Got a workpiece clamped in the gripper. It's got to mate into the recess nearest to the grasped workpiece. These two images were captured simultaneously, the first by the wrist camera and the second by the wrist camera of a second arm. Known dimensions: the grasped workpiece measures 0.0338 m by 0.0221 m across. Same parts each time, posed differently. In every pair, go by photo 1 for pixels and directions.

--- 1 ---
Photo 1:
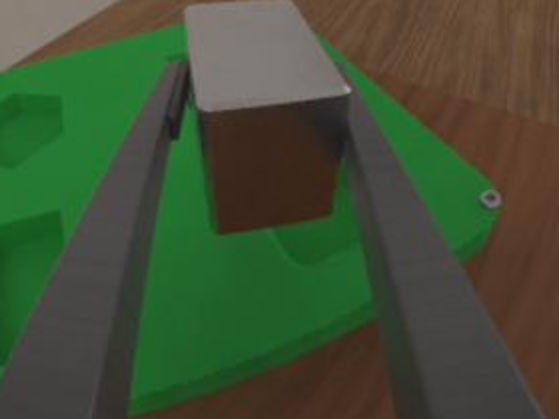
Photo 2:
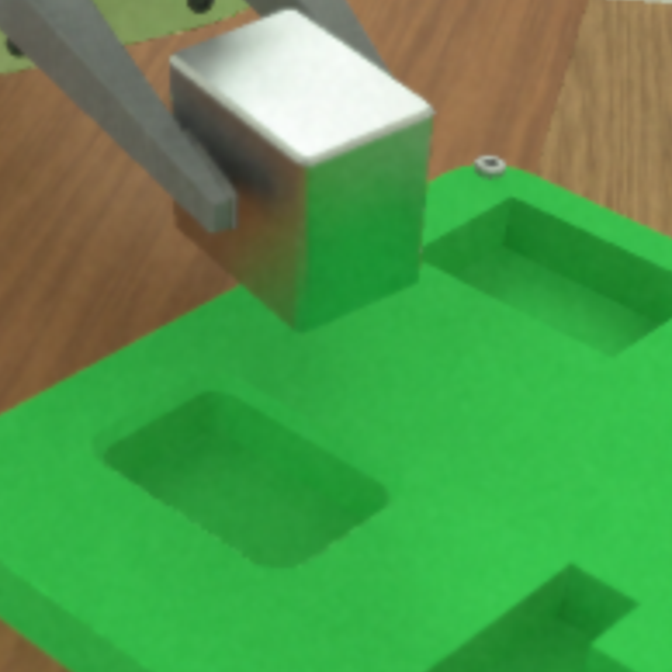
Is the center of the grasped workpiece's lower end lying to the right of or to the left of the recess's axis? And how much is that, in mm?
left, 11.8 mm

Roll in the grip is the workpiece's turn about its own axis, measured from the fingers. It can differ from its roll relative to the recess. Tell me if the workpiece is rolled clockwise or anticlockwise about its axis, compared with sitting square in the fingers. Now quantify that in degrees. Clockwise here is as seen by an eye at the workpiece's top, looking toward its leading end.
anticlockwise, 11.3°

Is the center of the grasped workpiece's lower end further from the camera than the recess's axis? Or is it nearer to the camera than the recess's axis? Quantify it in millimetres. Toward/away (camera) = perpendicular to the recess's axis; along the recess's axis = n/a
nearer, 14.0 mm

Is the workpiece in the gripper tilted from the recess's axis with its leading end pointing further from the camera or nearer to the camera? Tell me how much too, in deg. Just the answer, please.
nearer, 2.5°
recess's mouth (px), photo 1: [309, 190]
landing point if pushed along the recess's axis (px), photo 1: [265, 236]

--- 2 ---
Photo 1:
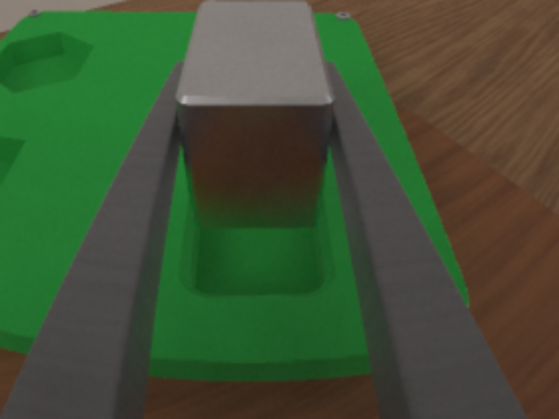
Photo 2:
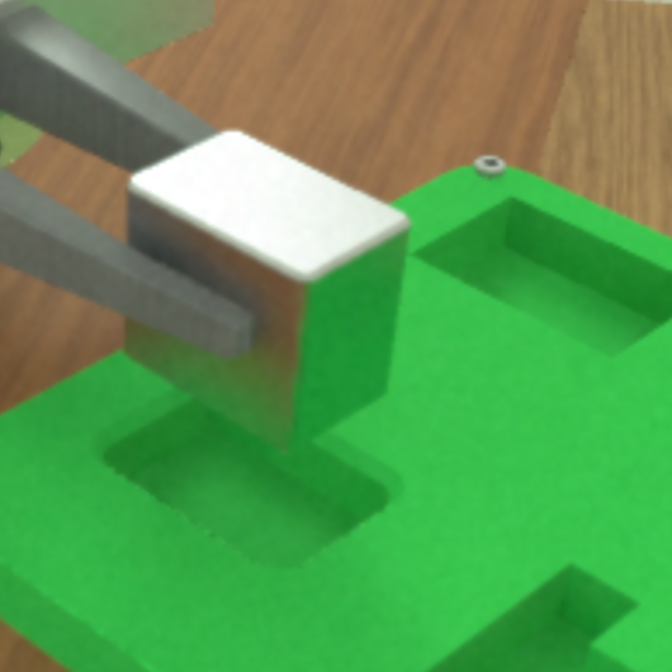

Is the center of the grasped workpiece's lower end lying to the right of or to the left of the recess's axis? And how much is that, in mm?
0.0 mm

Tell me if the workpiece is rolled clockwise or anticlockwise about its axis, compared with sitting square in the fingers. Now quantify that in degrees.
0.0°

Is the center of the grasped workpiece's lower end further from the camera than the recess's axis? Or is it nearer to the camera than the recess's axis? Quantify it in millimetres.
0.0 mm

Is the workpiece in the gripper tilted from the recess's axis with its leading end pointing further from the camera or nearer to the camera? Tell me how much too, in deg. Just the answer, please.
0.0°
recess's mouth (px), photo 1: [256, 216]
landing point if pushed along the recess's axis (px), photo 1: [256, 216]

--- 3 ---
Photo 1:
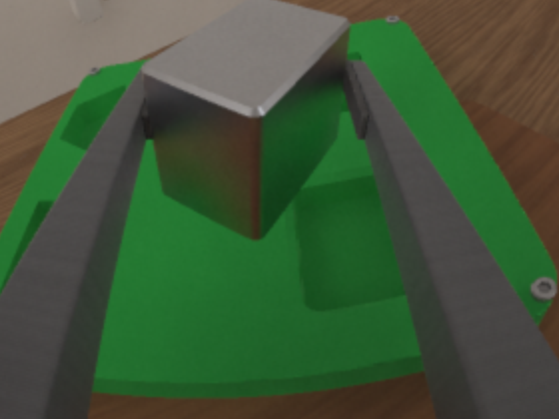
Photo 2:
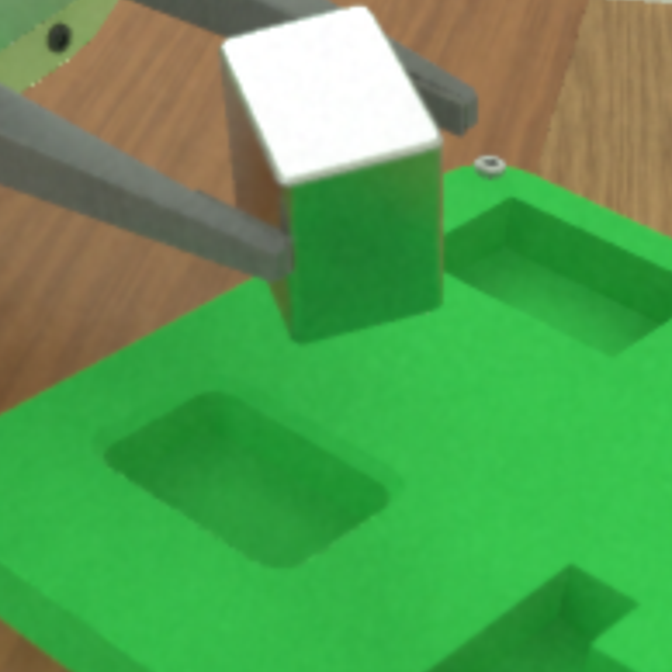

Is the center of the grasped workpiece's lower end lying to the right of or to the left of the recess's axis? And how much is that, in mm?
left, 17.4 mm

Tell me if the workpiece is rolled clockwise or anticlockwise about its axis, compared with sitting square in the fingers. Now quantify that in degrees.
clockwise, 32.0°

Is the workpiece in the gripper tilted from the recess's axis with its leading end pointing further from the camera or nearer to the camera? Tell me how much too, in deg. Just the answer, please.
further, 1.5°
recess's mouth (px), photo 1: [351, 231]
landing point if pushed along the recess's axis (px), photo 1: [280, 245]

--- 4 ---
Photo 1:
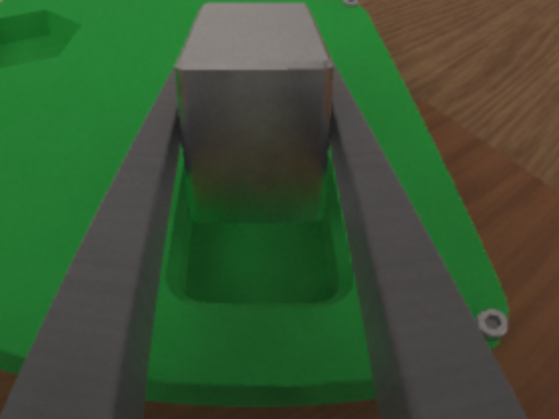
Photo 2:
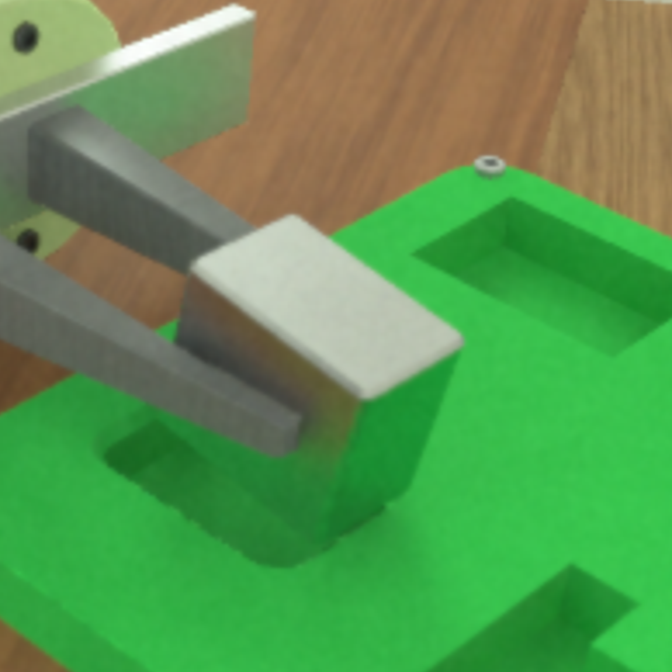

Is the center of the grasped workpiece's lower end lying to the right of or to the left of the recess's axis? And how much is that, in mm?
left, 0.7 mm

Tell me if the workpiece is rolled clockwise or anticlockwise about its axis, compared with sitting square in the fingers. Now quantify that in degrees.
anticlockwise, 0.1°

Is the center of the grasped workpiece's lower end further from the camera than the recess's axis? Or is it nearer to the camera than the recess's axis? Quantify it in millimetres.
further, 6.4 mm

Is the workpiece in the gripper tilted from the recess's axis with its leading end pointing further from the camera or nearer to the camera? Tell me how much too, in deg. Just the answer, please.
nearer, 8.9°
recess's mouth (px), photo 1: [258, 211]
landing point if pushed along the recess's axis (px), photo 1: [255, 187]
